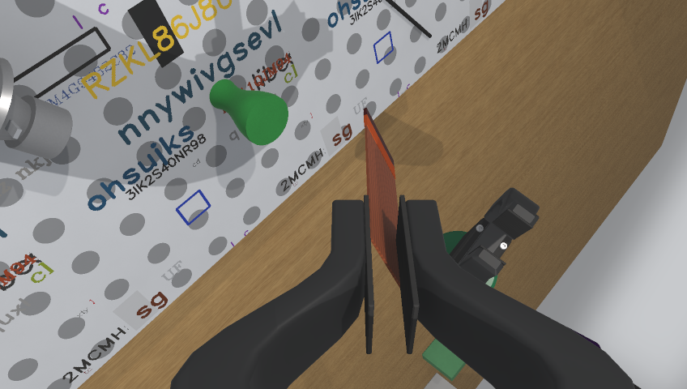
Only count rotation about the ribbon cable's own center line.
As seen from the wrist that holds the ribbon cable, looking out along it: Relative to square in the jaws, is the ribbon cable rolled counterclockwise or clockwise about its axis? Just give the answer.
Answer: counterclockwise
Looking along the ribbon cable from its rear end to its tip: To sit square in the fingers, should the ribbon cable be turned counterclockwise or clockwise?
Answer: clockwise
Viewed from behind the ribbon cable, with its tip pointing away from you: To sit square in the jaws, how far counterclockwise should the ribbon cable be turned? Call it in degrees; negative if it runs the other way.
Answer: -25.5
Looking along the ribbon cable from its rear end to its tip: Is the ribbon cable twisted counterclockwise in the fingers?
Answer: yes
